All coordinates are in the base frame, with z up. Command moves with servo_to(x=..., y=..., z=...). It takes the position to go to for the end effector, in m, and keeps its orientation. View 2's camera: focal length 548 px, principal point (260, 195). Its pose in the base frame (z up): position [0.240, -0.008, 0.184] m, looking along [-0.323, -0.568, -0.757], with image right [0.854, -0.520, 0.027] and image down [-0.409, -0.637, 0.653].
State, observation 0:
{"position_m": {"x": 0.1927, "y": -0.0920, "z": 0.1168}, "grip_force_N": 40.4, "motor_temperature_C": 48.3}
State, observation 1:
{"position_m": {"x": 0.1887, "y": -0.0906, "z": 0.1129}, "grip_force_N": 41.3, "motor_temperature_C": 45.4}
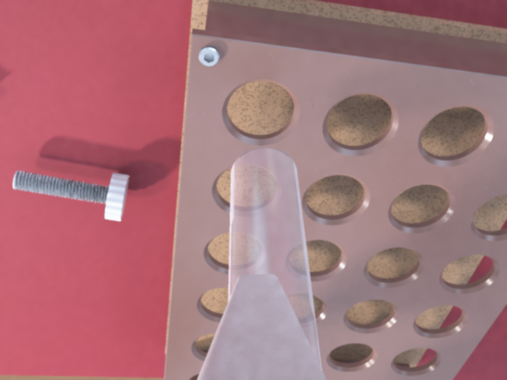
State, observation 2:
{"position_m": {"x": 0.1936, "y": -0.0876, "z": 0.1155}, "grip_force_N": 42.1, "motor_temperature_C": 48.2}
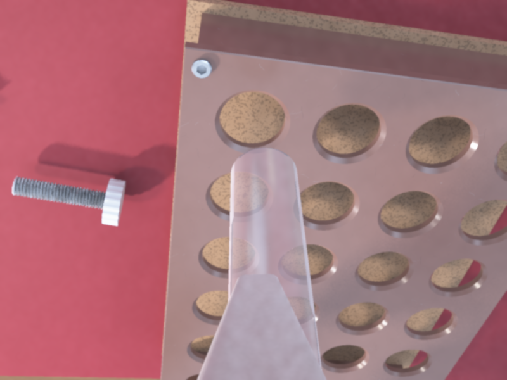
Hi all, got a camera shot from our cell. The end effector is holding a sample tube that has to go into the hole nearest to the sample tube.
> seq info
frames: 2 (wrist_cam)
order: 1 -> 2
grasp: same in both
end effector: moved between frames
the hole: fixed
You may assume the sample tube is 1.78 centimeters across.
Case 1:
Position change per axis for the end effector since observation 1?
{"x": 0.0049, "y": 0.0030, "z": 0.0026}

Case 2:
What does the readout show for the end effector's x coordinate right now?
0.1936

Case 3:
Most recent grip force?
42.1 N

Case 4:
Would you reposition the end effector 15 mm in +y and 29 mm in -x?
servo_to(x=0.1646, y=-0.0726, z=0.1155)
